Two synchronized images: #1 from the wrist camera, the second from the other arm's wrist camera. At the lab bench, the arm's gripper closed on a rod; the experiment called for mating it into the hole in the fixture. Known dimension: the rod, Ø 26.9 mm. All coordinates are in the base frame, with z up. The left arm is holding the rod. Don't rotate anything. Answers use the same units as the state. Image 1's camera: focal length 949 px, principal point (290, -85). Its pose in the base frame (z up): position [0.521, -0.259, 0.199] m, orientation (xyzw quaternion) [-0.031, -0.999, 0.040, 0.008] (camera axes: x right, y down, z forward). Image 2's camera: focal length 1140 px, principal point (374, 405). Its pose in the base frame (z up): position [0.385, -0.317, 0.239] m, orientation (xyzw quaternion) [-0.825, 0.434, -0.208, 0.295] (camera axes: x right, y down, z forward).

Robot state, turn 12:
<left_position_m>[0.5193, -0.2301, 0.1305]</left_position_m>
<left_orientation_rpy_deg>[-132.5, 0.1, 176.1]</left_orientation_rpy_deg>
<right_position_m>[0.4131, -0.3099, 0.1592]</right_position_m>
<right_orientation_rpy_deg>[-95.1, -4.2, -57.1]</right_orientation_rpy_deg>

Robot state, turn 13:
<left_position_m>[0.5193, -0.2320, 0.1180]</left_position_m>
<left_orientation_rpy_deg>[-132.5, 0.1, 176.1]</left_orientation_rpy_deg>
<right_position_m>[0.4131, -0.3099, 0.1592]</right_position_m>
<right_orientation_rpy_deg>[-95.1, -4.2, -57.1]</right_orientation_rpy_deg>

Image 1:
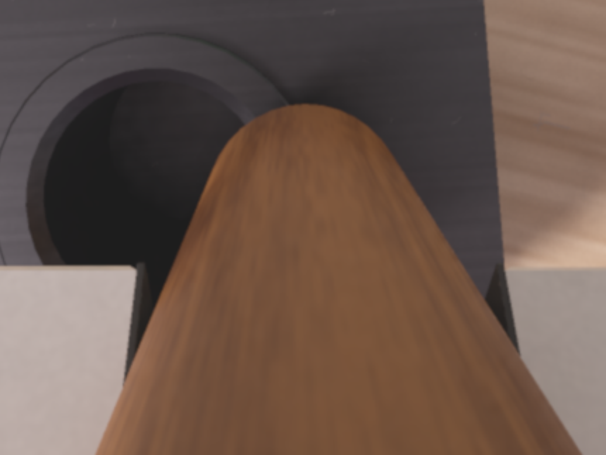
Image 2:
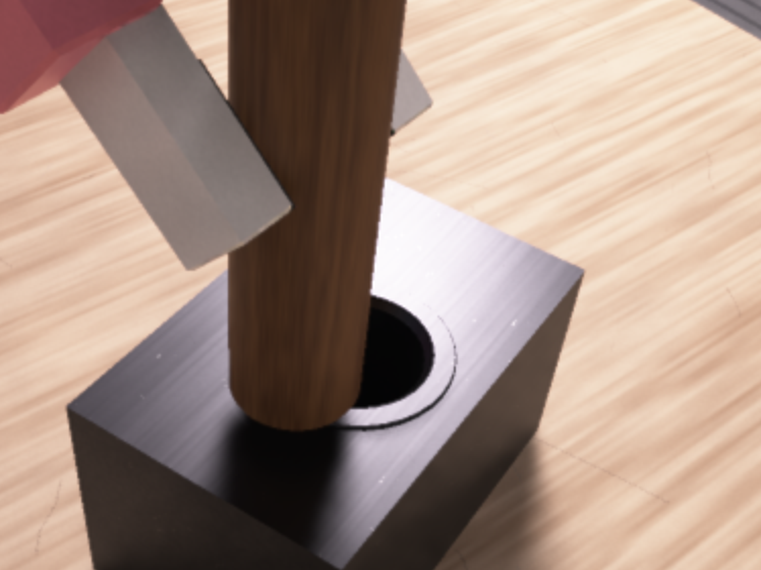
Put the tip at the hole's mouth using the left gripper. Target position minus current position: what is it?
[0.0213, -0.0010, -0.0067]
